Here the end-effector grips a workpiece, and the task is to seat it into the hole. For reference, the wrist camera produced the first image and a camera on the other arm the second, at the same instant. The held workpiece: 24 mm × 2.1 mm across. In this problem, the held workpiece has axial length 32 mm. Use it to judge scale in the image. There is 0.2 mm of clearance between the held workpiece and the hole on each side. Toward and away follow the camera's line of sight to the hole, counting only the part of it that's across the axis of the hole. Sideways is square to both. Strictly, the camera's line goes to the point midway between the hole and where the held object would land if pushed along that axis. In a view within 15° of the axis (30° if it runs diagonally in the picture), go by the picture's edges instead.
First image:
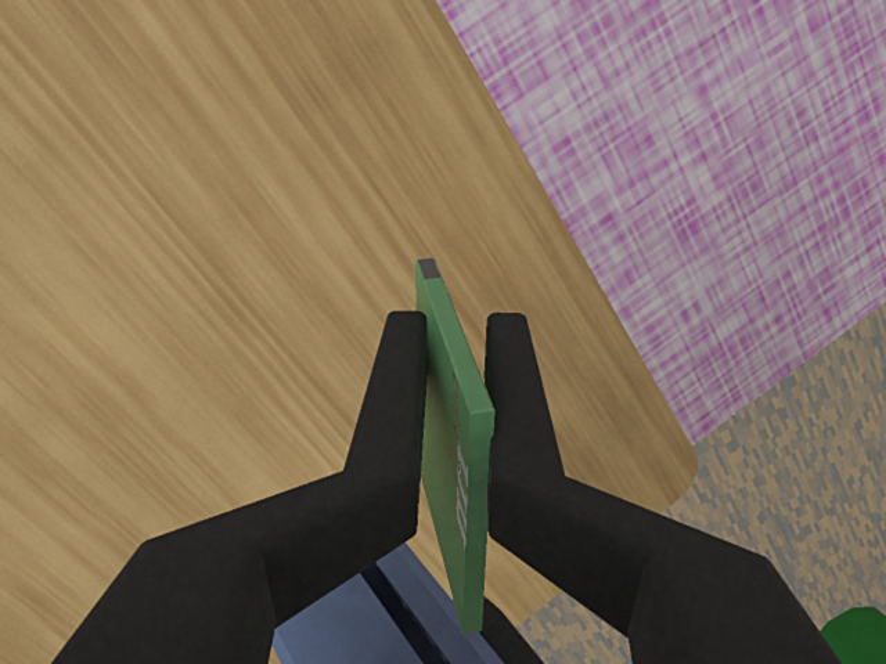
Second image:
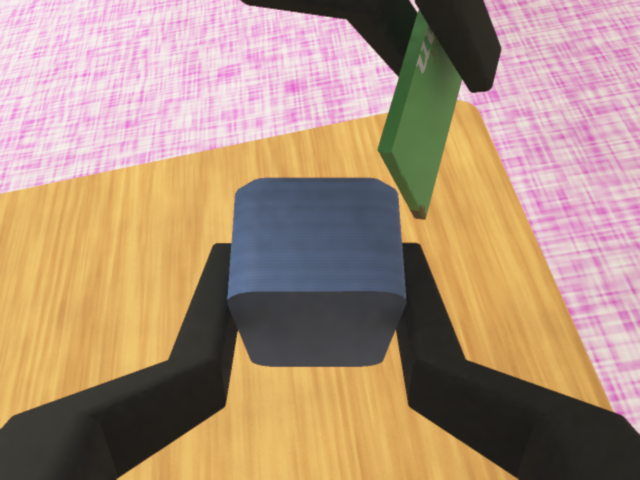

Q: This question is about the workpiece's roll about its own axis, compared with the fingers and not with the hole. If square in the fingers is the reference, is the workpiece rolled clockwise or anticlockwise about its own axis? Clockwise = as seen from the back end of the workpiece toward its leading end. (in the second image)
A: Anticlockwise
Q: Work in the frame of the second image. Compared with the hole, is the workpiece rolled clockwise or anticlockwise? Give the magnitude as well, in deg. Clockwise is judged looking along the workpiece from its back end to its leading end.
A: Clockwise, 20°
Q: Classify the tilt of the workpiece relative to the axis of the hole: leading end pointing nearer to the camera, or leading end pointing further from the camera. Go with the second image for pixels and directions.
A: Further
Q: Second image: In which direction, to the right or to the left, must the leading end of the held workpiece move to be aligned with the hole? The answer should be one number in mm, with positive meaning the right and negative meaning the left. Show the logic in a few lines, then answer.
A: Leading end at x=403, y=189, hole at x=347, y=229
Gap along the axis ≈ 6.9 mm
Pushed straight in, it lands at x=406, y=229
Its miss has a component of 59.1 px to the right
Scale that way ≈ 6.74 px/mm
Offset = 59.1 / 6.74 = 8.8 mm
Answer: -8.8
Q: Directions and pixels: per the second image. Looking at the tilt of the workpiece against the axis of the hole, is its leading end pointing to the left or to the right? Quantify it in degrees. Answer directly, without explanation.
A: Left, 18°
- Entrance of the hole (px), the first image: x=407, y=622
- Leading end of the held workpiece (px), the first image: x=447, y=543
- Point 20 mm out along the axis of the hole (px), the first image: x=339, y=521
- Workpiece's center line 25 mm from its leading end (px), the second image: x=441, y=54
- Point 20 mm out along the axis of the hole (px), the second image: x=344, y=121
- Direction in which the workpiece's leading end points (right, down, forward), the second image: [-0.29, 0.92, -0.27]
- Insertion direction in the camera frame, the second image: [0.00, 0.90, -0.44]
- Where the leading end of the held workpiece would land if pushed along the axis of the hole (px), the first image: x=465, y=576
